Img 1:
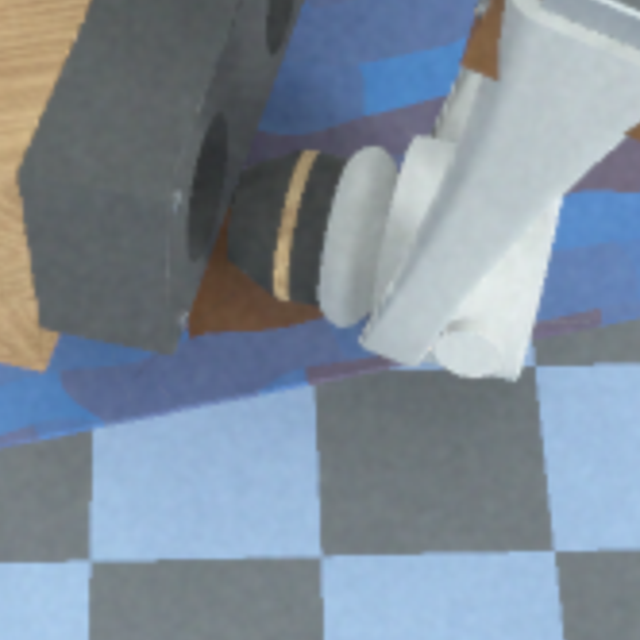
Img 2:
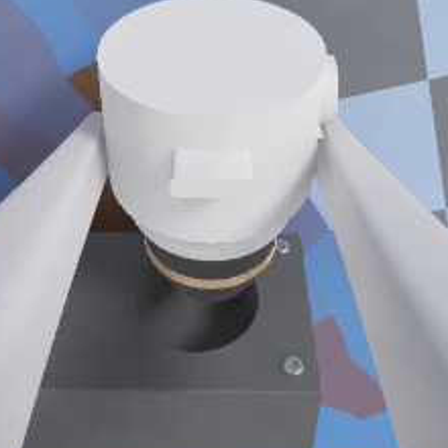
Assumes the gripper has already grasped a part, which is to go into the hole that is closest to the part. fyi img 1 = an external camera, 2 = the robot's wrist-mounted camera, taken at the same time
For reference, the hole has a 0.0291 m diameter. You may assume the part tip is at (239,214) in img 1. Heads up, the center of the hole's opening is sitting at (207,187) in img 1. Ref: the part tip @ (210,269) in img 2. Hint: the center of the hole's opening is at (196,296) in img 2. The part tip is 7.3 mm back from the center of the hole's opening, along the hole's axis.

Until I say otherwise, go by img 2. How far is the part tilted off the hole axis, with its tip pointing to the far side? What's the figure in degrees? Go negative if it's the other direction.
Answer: 0

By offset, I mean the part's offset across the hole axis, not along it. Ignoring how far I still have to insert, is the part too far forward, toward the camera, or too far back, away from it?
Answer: It's too far back.
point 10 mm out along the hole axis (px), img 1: (257,196)
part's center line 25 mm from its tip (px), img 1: (364,238)
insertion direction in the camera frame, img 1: [-0.96, -0.23, 0.17]
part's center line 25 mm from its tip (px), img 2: (211,188)
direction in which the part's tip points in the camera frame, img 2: [0.00, 0.82, 0.57]
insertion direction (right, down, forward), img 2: [0.00, 0.82, 0.57]
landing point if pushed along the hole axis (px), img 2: (210,289)
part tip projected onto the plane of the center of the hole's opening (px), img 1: (203,207)

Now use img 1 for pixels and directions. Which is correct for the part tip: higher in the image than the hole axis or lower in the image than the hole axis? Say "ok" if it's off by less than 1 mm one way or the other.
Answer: lower

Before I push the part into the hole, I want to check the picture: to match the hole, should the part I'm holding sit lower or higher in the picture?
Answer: higher
